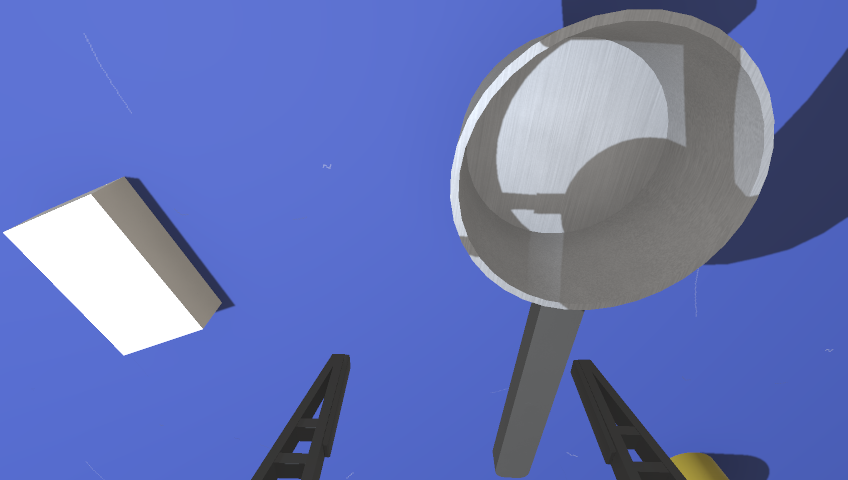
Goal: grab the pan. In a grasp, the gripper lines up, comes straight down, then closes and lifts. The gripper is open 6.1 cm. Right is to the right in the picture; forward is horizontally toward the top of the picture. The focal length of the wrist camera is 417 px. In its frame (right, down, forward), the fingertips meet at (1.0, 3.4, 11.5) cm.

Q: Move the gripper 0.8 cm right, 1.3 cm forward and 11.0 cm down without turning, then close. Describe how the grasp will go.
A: It swings in the fingers, since they grip too far from its center of mass.
